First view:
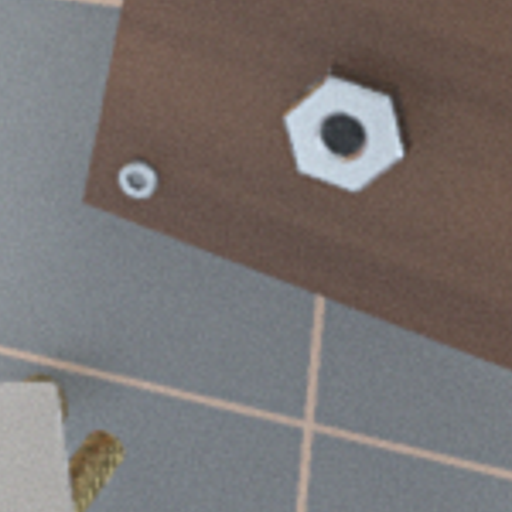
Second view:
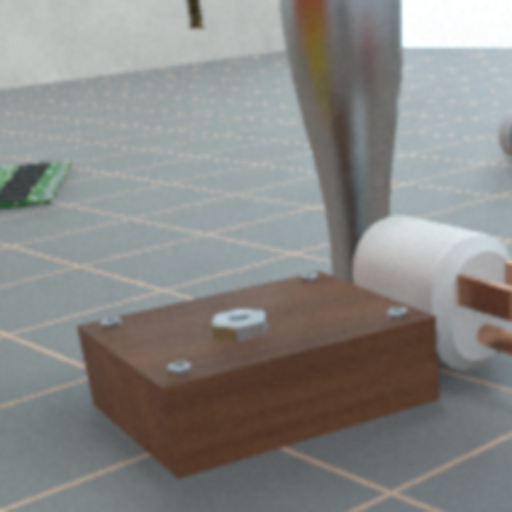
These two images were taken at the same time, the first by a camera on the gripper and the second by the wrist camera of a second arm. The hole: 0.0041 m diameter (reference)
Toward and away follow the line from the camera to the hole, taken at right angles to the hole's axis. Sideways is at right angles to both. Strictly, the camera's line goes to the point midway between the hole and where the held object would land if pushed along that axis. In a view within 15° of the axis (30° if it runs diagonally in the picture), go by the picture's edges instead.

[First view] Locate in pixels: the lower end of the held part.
(106, 447)
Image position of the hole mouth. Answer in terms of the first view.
(340, 137)
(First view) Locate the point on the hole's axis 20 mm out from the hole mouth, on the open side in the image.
(263, 241)
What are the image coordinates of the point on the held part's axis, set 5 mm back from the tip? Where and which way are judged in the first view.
(74, 488)
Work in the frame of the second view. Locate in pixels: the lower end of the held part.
(197, 29)
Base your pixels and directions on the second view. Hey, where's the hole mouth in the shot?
(238, 317)
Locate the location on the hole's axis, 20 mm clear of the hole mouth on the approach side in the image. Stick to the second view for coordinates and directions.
(223, 210)
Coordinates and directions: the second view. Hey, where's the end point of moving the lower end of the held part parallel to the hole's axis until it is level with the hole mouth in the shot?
(237, 317)
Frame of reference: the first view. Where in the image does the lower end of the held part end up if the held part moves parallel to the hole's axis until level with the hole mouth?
(337, 136)
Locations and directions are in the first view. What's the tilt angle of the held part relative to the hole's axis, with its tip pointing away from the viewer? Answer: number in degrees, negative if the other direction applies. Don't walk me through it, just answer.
0
